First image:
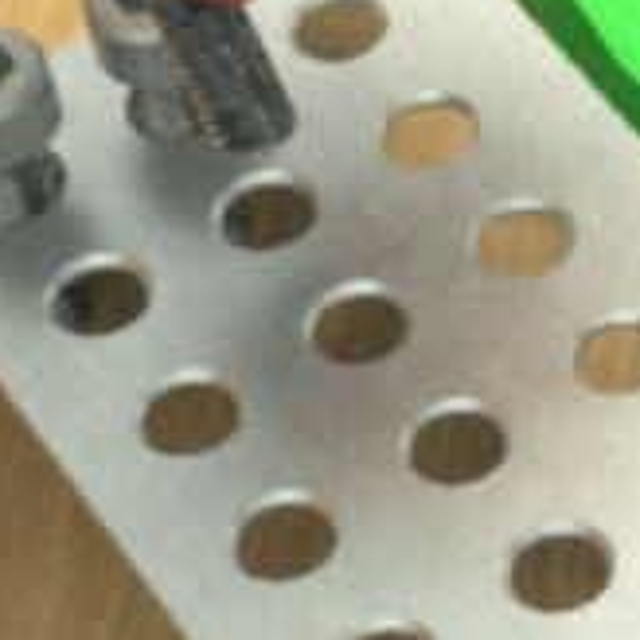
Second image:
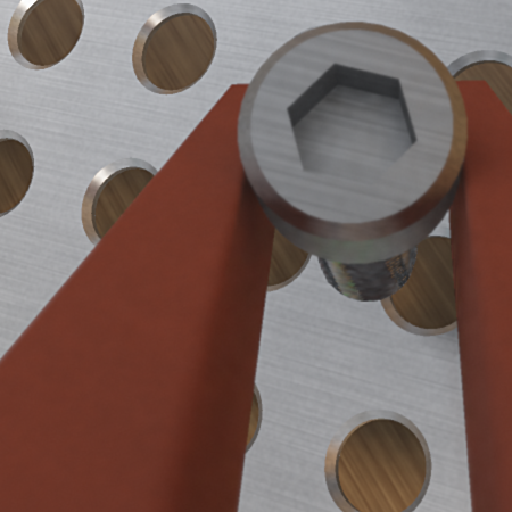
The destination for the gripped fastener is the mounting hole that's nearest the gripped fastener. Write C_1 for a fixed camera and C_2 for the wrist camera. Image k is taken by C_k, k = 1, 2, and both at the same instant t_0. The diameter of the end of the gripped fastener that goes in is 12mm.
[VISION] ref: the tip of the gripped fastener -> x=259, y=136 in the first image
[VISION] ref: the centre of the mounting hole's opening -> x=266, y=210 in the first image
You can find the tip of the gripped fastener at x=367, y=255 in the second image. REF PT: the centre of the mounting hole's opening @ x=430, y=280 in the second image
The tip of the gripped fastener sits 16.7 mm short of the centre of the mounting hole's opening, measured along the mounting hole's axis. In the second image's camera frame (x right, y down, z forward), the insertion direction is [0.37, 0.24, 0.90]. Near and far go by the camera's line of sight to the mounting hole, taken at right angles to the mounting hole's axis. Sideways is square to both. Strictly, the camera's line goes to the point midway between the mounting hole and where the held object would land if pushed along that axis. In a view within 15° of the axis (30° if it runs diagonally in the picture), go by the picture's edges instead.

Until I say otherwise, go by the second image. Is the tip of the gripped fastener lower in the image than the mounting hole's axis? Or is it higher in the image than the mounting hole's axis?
lower
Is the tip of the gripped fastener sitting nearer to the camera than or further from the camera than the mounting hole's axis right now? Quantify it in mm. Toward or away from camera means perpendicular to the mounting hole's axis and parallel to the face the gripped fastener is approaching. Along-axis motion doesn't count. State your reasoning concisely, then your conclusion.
The second image: tip at x=367, y=255, mounting hole at x=430, y=280
The first image: tip at x=259, y=136, mounting hole at x=266, y=210
Let g be the gap along the axis, d the offset away from the second image's camera, and s the offset downward in the second image
s ≈ 1.4 mm
In the second image it looks 8.1 mm out along the axis: 0.37 g + 0.93 d - 0.01 s = 8.1
In the first image it looks 10.0 mm out along the axis: 0.68 g - 0.73 d + 0.04 s = 10.0
Solving: g = 16.8 mm, d = 2.0 mm
Answer: further, 2.0 mm
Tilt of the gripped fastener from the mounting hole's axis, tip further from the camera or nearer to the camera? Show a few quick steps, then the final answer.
Tip at x=367, y=255
50 mm back along its center line: x=352, y=133
If it were straight, that would be at x=154, y=132
The difference has a component of 151.8 px nearer to the camera
At about 10.2 px/mm, that's 151.8 / 10.2 = 14.9 mm
Its tail end leans asin(14.9 / 50) = 17° that way, so its tip points further from the camera
Answer: further
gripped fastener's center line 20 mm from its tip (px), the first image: x=200, y=15
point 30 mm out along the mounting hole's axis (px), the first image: x=229, y=60
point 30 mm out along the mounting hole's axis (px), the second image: x=345, y=229
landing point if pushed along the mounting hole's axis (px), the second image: x=412, y=281
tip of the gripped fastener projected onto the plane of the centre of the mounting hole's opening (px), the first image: x=279, y=218
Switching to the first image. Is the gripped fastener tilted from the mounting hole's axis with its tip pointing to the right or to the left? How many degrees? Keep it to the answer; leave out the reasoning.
right, 10°
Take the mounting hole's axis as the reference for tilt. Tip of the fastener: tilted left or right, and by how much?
Right by 10°
